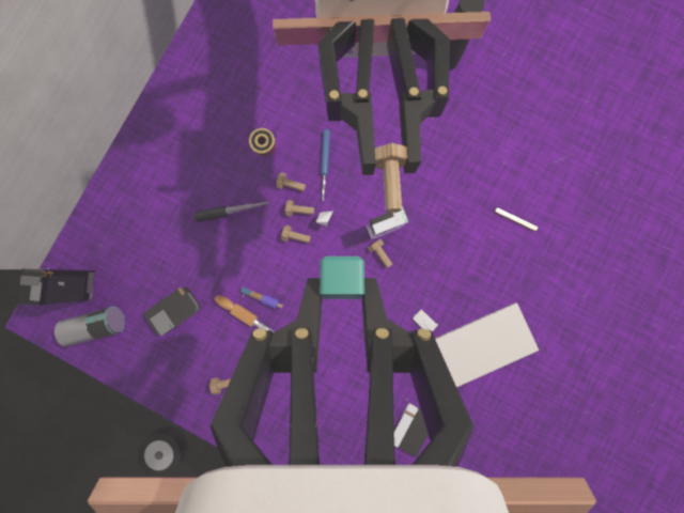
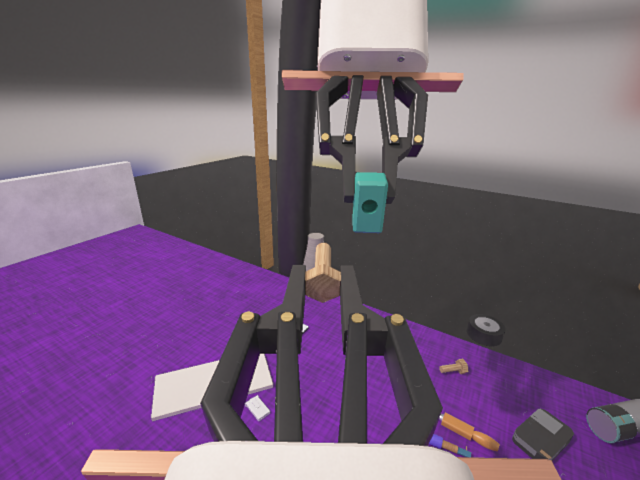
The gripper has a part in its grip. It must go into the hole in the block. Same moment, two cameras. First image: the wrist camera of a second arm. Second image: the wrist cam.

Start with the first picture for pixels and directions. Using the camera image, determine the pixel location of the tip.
(393, 210)
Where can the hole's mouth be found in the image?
(342, 262)
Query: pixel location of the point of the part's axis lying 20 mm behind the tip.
(391, 174)
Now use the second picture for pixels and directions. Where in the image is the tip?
(323, 249)
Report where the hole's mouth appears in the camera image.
(369, 206)
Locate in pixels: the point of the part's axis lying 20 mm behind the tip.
(323, 271)
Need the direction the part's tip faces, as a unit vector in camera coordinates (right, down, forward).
[0.02, -0.53, 0.85]
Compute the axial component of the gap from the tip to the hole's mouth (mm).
29
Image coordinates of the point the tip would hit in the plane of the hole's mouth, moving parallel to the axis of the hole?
(325, 223)
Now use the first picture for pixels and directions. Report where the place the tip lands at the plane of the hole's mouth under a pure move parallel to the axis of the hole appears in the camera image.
(395, 266)
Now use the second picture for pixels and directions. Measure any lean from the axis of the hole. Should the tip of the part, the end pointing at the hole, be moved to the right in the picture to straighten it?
Yes
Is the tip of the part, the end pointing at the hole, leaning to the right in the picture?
No
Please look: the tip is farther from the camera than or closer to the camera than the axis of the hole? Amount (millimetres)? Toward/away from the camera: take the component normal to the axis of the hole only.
11 mm farther
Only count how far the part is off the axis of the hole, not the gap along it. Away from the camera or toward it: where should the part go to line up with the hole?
Toward it
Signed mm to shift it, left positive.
-27 mm
